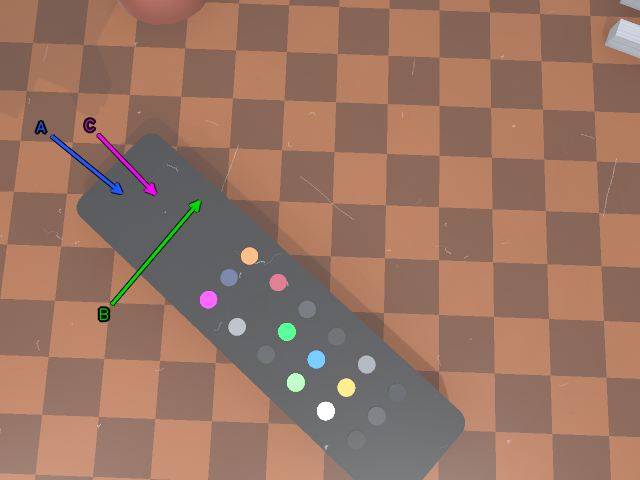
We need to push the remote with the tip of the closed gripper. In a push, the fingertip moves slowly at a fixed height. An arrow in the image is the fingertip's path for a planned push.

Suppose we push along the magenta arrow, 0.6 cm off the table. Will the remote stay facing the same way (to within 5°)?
Yes.
